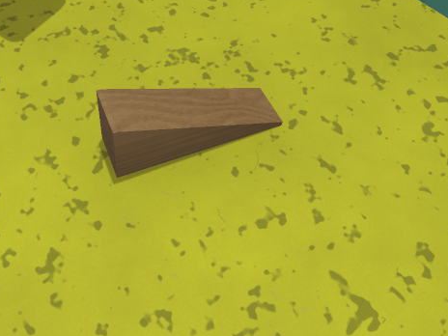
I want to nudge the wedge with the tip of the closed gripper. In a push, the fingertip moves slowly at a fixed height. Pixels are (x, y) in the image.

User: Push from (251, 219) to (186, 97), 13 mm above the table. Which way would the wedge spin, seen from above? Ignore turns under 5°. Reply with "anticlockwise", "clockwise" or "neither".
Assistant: anticlockwise
